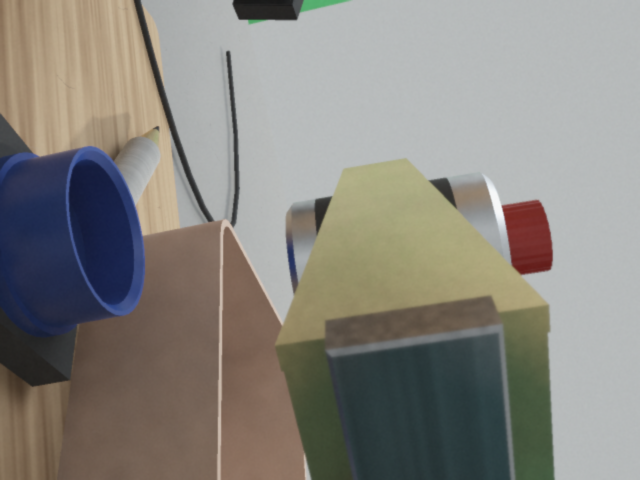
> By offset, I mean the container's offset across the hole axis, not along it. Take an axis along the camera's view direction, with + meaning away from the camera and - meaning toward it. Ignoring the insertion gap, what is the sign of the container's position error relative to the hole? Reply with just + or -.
+

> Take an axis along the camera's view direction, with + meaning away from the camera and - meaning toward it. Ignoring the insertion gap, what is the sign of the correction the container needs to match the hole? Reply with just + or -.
-

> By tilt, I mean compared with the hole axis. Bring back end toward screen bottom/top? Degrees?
Toward screen top, 1.8°

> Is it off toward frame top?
No

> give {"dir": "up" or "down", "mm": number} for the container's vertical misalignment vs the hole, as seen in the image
{"dir": "down", "mm": 21.2}

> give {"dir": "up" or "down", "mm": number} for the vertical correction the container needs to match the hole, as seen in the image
{"dir": "up", "mm": 21.2}

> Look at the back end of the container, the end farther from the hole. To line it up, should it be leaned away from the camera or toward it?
Toward it

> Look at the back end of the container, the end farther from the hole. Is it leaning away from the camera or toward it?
Away

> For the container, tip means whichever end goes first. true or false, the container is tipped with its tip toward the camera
true
